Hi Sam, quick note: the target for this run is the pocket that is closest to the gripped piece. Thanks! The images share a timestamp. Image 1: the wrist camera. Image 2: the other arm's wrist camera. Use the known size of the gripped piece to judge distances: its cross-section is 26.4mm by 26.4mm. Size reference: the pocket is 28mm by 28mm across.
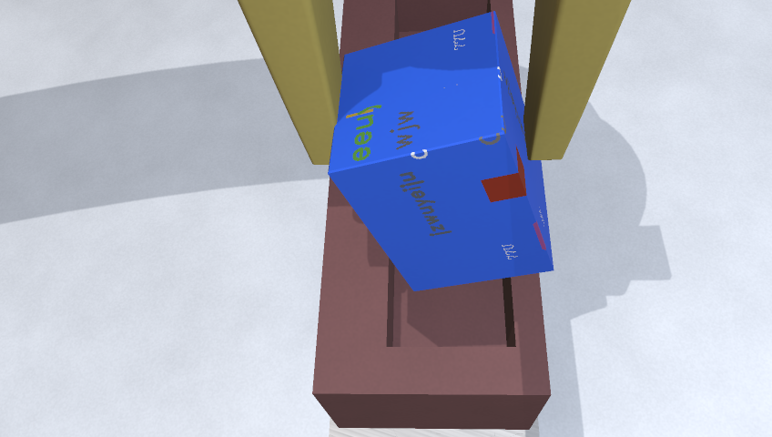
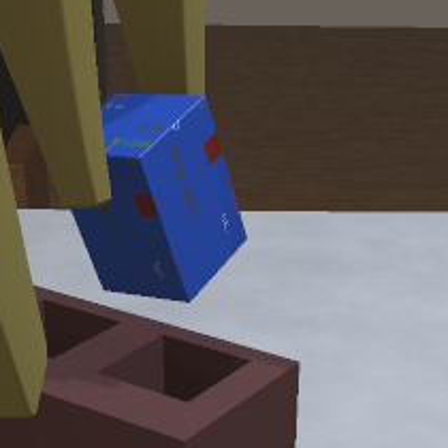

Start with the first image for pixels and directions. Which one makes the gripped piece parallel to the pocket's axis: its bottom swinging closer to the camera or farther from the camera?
Farther
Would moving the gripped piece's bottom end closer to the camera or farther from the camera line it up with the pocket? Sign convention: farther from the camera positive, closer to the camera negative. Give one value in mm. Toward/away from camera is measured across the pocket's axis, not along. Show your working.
The first image: bottom at (479, 223), pocket at (449, 286)
The second image: bottom at (175, 265), pocket at (174, 366)
Let g be the gap along the axis, d the offset away from the first image's camera, and s the offset to the right in the first image
s ≈ 5.5 mm
In the first image it looks 12.5 mm out along the axis: 0.38 g + 0.92 d - 0.05 s = 12.5
In the second image it looks 24.4 mm out along the axis: 0.9 g + 0.29 d + 0.32 s = 24.4
Solving: g = 23.9 mm, d = 4.0 mm
Answer: -4.0
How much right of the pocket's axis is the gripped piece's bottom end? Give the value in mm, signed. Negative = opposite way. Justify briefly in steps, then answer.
Bottom at (479, 223), pocket at (449, 286)
Gap along the axis ≈ 23.9 mm
Pushed straight in, it lands at (474, 272)
Its miss has a component of 24.1 px right
Scale that way ≈ 4.42 px/mm
Offset = 24.1 / 4.42 = 5.5 mm
Answer: +5.5
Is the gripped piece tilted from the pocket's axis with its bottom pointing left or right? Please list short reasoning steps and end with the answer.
Bottom at (479, 223)
30 mm back along its center line: (429, 121)
If it were straight, that would be at (488, 132)
The difference has a component of 60.0 px left
At about 6.36 px/mm, that's 60.0 / 6.36 = 9.4 mm
Its tail end leans asin(9.4 / 30) = 18° that way, so its bottom points right
Answer: Right
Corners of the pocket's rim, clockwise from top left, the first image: (389, 233), (507, 231), (516, 346), (386, 346)
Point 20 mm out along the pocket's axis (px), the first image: (449, 248)
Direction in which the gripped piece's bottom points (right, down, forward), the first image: [0.37, 0.55, 0.74]
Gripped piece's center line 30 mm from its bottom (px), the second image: (136, 154)
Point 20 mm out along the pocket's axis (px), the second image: (173, 290)
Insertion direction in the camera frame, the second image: [-0.01, 0.84, 0.54]
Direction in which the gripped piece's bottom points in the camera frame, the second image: [0.26, 0.70, 0.67]
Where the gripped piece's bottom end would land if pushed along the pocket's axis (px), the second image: (177, 355)
